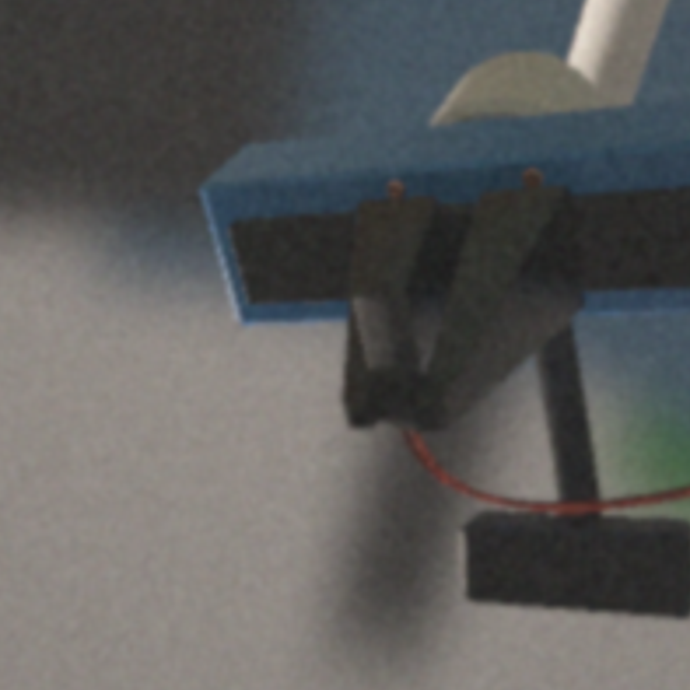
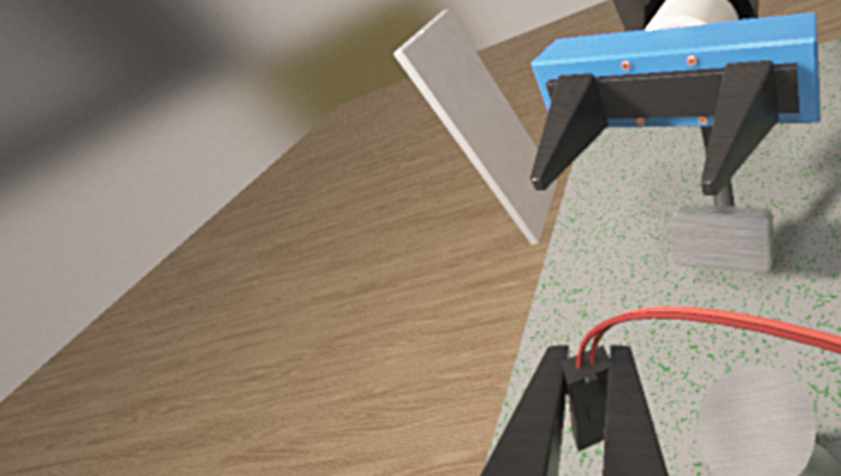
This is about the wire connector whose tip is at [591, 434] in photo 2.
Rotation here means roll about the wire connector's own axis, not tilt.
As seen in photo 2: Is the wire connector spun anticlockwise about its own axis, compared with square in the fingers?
Yes
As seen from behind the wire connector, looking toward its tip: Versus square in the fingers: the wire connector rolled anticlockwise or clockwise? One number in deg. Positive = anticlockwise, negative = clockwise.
+24
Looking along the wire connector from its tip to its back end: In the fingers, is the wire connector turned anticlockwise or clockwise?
Clockwise
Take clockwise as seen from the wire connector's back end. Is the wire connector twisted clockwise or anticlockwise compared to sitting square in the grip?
Anticlockwise
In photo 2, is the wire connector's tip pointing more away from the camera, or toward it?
Away
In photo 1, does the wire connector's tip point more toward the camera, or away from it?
Toward
